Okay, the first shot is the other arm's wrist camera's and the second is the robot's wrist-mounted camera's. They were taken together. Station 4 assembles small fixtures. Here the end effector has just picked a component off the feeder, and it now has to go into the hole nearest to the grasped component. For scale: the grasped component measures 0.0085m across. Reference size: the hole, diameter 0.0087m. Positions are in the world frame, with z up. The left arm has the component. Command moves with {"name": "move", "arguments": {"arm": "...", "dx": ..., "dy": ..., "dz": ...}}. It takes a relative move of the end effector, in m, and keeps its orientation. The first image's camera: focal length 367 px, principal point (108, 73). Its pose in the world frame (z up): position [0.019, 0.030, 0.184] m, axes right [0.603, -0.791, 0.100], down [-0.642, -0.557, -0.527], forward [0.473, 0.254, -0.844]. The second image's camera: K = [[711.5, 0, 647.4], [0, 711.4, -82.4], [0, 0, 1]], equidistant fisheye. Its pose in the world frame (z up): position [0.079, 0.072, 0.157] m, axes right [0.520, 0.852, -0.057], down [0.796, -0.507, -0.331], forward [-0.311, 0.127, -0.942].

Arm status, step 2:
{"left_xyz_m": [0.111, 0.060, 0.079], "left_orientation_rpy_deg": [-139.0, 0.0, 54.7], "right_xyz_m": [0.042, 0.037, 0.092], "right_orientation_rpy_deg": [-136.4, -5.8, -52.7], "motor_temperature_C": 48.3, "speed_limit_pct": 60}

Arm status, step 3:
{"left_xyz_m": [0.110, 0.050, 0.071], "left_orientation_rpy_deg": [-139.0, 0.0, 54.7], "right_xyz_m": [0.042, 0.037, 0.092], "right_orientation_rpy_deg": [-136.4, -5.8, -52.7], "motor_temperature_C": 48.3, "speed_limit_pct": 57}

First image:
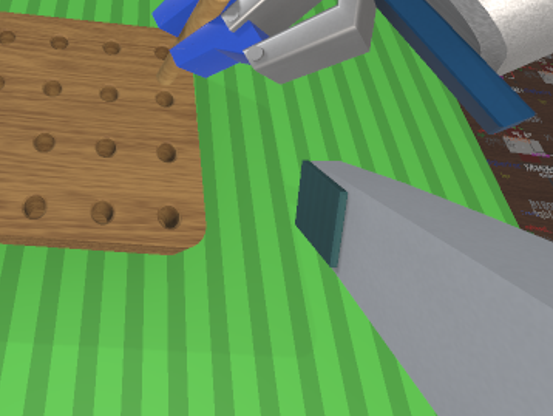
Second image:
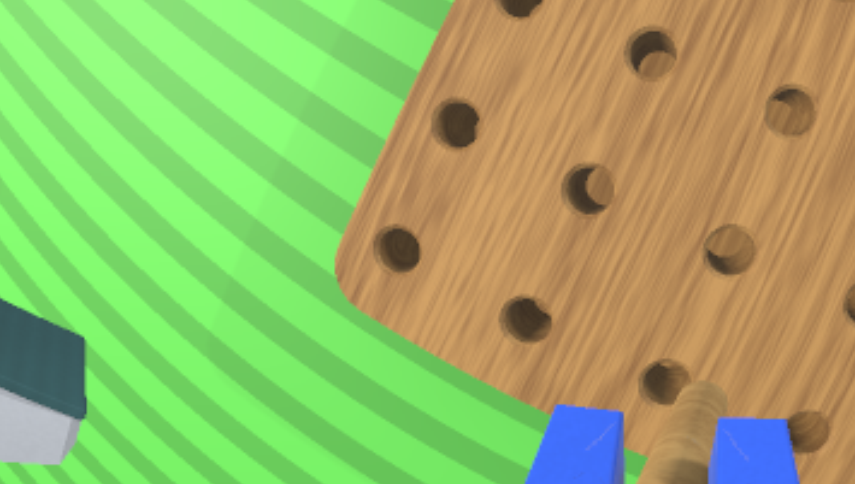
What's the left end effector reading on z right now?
0.071 m
